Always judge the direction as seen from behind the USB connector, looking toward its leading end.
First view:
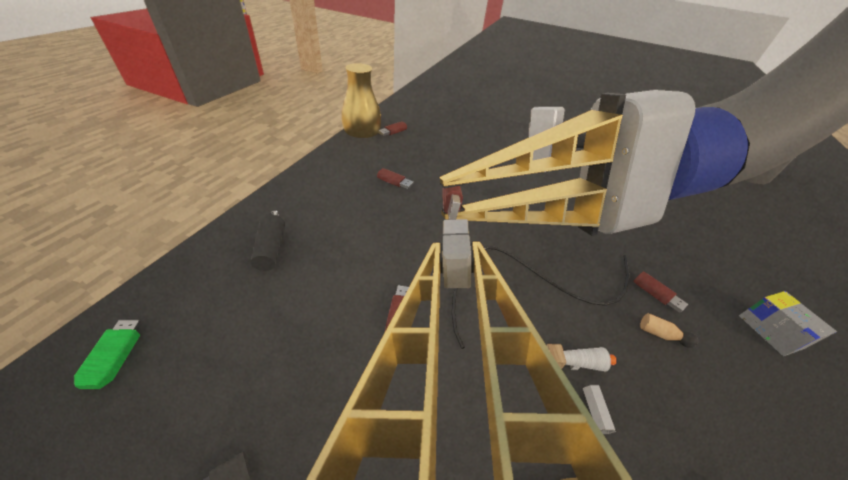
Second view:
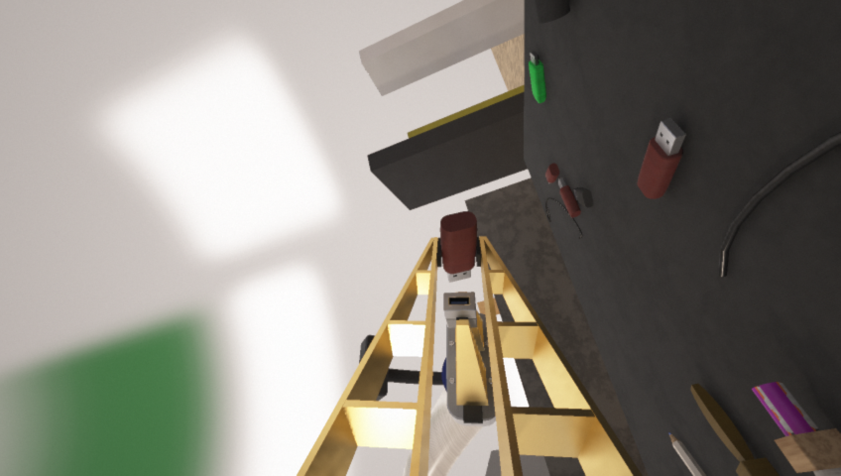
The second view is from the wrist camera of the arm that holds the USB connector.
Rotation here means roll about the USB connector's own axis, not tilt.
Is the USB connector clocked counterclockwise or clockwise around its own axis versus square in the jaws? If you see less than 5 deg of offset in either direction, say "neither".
Counterclockwise
